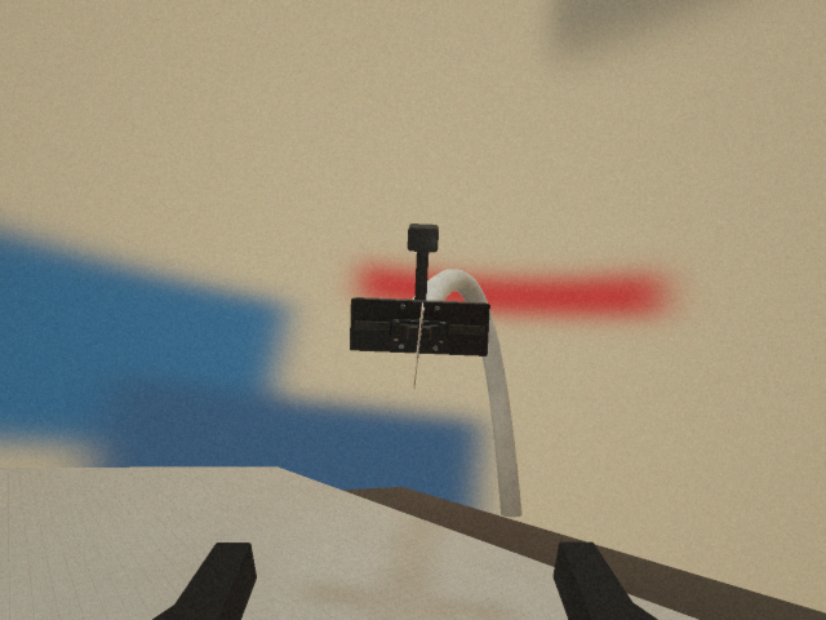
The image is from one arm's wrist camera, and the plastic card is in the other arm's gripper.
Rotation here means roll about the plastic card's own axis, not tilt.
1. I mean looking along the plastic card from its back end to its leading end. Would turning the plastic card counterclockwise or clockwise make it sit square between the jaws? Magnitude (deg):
clockwise, 4 degrees

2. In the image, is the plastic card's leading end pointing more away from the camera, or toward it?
toward

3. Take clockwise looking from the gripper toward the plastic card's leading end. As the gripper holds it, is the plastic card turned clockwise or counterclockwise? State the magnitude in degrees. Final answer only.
counterclockwise, 4 degrees
